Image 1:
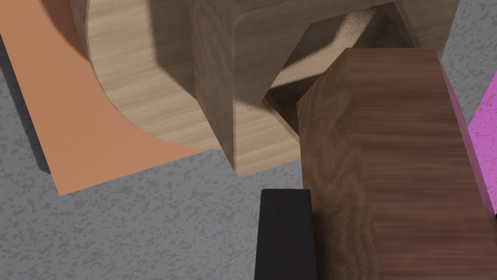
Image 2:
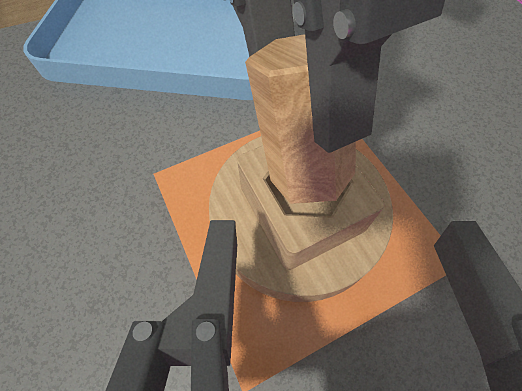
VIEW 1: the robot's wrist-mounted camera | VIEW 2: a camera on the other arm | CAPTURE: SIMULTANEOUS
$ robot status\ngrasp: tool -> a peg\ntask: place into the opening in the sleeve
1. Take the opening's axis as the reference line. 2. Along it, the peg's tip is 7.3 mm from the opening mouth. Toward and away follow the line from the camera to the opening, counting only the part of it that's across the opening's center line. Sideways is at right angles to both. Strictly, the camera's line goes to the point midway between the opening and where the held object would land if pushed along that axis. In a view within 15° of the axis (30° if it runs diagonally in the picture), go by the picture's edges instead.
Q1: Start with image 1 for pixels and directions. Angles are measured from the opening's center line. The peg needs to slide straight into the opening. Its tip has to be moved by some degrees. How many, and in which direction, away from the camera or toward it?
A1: 13 degrees, toward the camera.

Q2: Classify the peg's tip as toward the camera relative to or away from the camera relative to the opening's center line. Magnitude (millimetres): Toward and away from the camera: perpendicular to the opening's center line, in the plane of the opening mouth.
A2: 3 mm away

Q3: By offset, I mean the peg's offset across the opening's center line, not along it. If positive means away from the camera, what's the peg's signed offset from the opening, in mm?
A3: +3 mm
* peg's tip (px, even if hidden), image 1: [377, 98]
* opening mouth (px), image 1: [345, 76]
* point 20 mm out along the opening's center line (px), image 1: [396, 142]
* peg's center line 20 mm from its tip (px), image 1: [392, 174]
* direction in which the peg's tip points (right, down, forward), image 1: [0.00, -0.74, 0.67]
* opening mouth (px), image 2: [308, 180]
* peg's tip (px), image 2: [312, 179]
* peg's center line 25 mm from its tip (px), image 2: [306, 124]
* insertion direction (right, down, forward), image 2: [0.01, 0.46, 0.89]
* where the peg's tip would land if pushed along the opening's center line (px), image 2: [309, 188]
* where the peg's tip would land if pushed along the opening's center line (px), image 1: [359, 76]

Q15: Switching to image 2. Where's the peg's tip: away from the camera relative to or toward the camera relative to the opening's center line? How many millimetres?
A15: 3 mm toward

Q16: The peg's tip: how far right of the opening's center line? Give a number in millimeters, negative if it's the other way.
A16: 2
